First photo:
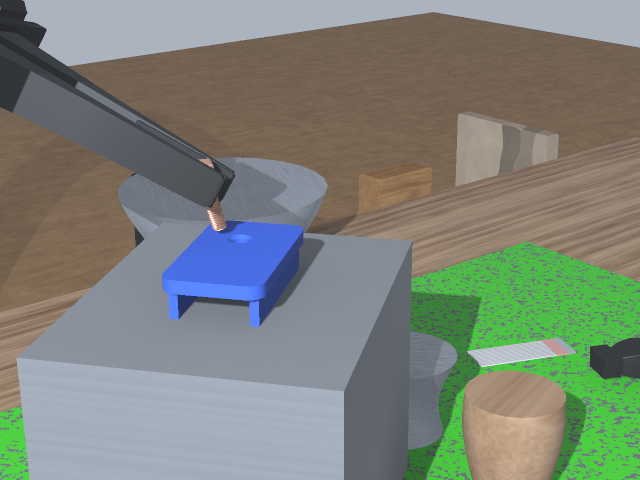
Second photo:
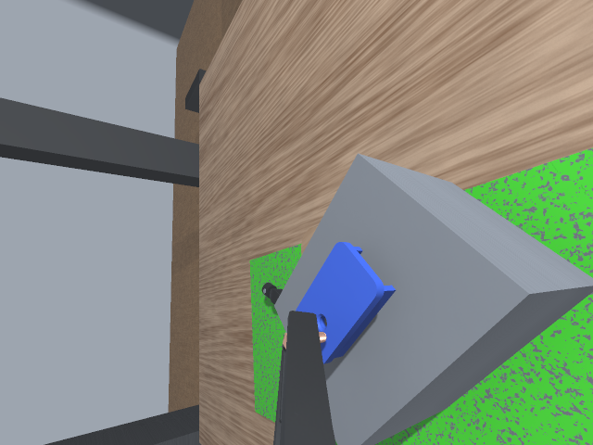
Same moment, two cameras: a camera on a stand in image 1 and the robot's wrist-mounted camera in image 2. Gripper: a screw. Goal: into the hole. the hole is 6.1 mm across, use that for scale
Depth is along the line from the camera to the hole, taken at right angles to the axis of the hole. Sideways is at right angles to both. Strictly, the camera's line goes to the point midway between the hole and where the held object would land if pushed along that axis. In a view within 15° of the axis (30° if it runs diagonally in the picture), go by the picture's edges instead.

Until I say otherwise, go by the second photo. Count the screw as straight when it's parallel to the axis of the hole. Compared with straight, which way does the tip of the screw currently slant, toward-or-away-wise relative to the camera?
Away from the camera

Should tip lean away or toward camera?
toward

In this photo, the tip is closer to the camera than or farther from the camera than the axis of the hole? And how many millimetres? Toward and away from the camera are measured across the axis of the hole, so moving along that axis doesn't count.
3.0 mm closer

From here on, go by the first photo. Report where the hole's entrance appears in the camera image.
(240,238)

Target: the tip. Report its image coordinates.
(219,227)

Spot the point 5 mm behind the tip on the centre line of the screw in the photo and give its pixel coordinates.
(215,214)

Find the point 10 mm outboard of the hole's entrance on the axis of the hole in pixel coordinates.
(239,210)

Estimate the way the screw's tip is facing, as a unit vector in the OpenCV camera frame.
[0.21, 0.81, 0.55]

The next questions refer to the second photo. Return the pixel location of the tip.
(322,337)

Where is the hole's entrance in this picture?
(321,322)

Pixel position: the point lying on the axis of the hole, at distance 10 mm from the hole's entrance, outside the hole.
(305,324)

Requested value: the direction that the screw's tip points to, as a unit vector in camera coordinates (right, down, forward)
[0.60, 0.19, 0.77]

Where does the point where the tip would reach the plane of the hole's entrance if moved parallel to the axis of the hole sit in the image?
(327,336)

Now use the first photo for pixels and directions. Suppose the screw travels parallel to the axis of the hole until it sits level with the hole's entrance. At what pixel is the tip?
(220,236)

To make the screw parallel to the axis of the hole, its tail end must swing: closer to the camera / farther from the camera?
farther

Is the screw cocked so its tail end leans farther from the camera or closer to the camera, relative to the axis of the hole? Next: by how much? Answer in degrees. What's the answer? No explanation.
12.6° closer
